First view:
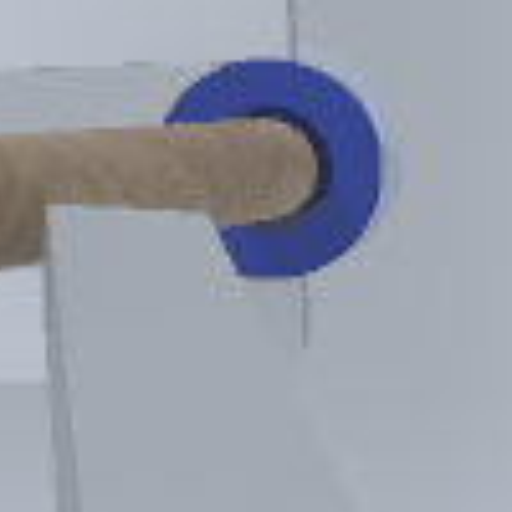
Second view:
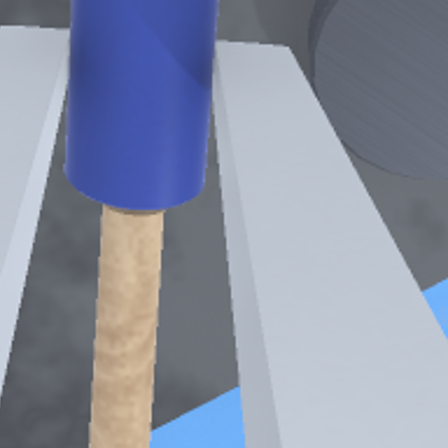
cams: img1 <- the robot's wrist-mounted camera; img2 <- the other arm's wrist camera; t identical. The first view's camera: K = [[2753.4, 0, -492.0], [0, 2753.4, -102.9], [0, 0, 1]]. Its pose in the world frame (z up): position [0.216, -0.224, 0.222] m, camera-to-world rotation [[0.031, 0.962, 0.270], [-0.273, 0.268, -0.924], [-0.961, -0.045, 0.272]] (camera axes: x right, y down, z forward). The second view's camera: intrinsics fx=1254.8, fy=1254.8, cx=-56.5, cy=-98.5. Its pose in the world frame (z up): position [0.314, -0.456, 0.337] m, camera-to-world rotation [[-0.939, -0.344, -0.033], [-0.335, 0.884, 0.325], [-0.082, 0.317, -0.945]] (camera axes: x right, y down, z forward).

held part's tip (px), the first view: [265, 168]
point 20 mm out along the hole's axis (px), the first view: [252, 178]
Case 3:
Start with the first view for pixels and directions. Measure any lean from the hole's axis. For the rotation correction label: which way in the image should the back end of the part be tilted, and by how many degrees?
Right, 11°
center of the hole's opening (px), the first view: [266, 168]
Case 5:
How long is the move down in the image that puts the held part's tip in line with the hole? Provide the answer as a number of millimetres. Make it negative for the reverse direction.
+0.1
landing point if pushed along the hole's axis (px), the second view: [135, 176]
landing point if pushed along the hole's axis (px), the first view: [267, 167]
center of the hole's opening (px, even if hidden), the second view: [133, 176]
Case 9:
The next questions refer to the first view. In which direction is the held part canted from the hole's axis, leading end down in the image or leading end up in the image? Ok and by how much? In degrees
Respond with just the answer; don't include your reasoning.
0°
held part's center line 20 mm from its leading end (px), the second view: [122, 390]
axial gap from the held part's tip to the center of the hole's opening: 3.4 mm
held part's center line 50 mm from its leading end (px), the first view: [9, 200]
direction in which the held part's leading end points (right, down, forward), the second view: [0.04, -0.99, -0.09]
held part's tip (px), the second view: [133, 205]
